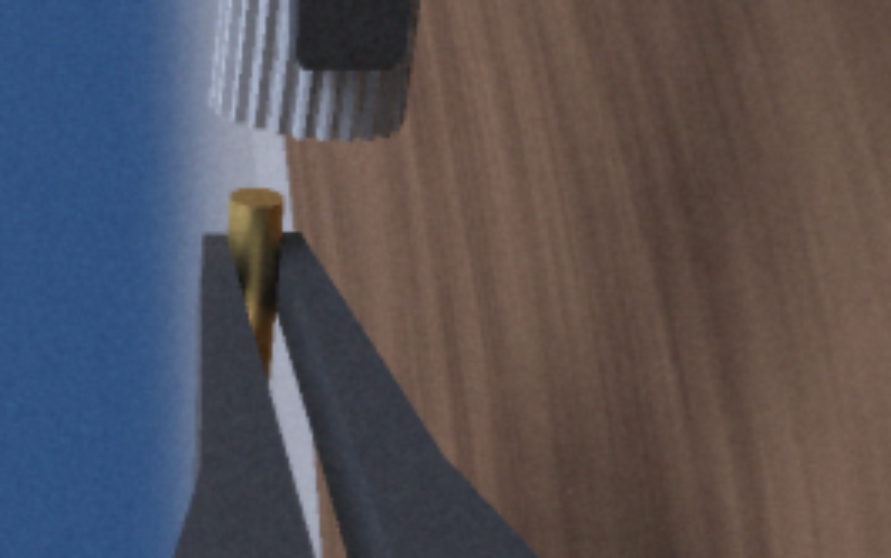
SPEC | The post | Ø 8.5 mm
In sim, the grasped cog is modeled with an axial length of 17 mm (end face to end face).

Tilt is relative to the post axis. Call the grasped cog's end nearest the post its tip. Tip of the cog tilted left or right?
Left
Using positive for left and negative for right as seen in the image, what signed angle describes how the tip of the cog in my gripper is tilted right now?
3°
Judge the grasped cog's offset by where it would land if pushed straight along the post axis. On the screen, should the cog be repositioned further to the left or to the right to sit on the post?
It should be repositioned further to the left.
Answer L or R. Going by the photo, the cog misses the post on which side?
R
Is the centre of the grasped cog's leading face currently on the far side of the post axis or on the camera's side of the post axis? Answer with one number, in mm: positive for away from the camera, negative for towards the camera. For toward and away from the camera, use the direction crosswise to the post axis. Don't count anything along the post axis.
-38.5
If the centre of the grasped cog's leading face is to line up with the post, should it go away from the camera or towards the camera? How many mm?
away, 38.5 mm
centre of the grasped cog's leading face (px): [306, 111]
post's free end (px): [257, 197]
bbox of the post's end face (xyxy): [229, 187, 284, 207]
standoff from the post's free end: 25.6 mm
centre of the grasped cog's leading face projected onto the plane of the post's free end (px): [291, 308]
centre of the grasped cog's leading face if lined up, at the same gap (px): [265, 34]
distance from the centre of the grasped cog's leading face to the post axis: 38.9 mm
